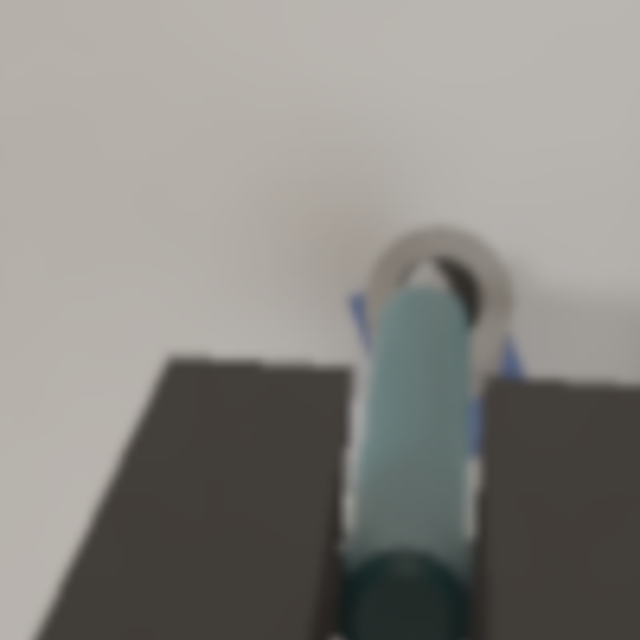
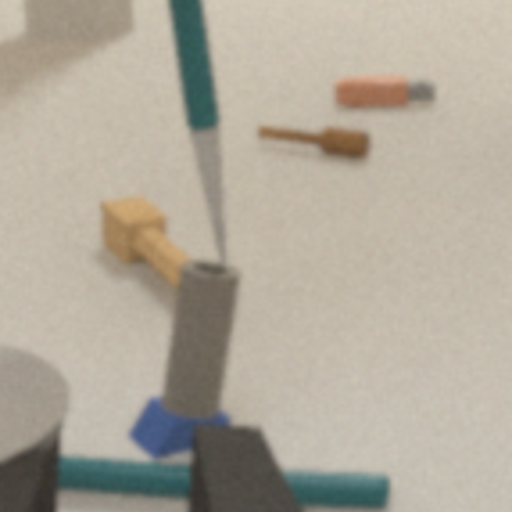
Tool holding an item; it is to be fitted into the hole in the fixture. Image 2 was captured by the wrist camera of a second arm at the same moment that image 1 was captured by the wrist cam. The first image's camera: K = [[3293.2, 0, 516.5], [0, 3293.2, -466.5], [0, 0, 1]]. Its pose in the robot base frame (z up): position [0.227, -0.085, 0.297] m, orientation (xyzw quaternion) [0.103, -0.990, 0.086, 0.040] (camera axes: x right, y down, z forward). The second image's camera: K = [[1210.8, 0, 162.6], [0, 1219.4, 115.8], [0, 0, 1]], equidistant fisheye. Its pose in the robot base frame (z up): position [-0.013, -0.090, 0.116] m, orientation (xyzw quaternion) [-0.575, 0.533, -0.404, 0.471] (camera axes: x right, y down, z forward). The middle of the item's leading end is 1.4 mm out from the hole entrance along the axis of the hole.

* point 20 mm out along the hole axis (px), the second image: (226, 166)
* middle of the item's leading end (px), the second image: (223, 261)
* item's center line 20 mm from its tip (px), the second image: (208, 160)
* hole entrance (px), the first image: (439, 300)
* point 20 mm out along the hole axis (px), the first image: (440, 267)
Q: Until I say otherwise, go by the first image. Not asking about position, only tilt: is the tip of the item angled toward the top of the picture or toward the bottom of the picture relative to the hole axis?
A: up
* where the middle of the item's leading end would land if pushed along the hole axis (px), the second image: (222, 268)
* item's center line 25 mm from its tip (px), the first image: (423, 325)
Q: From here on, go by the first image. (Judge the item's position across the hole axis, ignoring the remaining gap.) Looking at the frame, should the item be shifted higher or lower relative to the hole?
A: Lower
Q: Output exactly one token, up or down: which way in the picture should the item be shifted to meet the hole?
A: down
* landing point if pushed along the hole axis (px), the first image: (427, 269)
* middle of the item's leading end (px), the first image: (427, 267)
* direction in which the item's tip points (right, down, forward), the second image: [0.15, 0.98, 0.16]
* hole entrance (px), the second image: (211, 268)
